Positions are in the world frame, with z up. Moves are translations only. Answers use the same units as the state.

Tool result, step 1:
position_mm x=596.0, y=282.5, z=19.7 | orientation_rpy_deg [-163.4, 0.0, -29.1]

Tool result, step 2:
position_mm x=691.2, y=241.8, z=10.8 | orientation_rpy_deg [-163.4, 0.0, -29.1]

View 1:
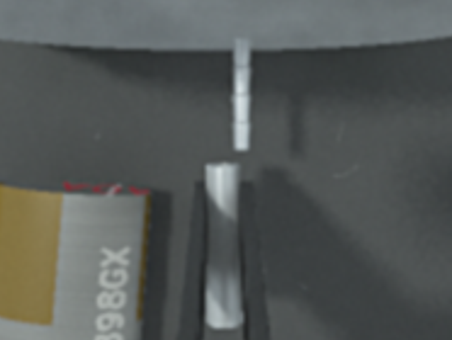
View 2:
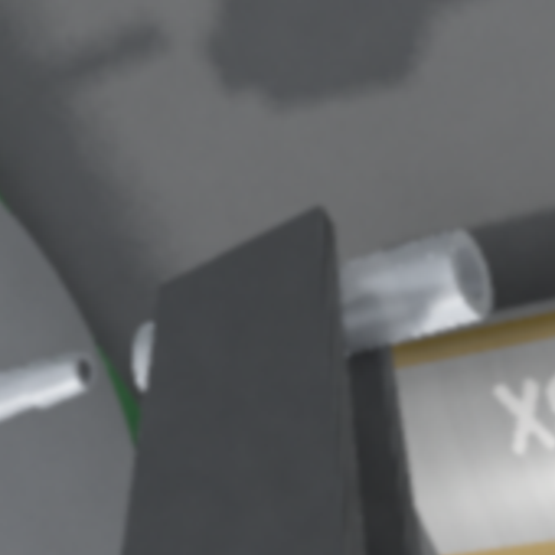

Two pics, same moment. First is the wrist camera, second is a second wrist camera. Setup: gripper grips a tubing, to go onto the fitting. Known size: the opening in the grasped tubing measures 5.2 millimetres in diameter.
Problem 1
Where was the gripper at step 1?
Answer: x=596.0, y=282.5, z=19.7

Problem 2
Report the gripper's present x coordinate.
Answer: 691.2 mm

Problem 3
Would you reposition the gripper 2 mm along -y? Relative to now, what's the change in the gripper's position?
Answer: x=0.0, y=-2.0, z=0.0
